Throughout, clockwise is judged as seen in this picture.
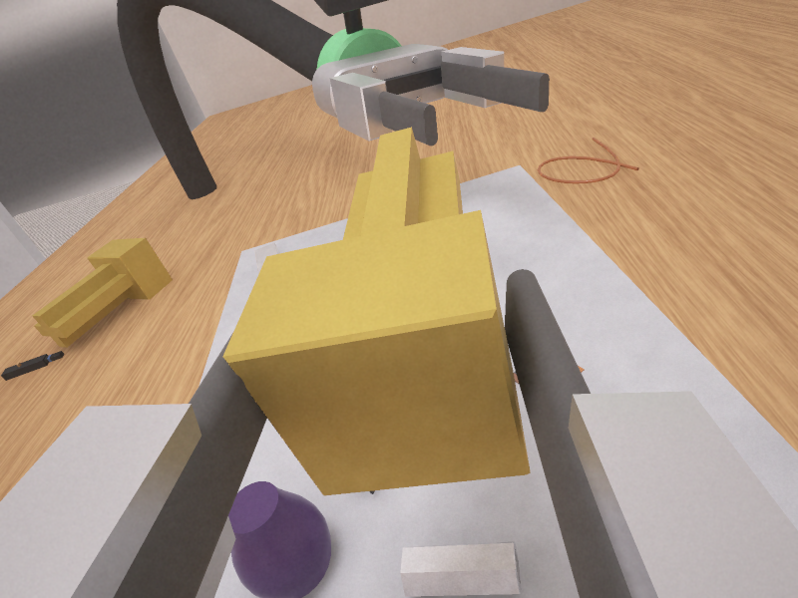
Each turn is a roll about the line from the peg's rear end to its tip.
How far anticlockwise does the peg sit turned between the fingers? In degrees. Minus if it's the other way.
+12

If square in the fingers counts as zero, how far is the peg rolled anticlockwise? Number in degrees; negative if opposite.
+12
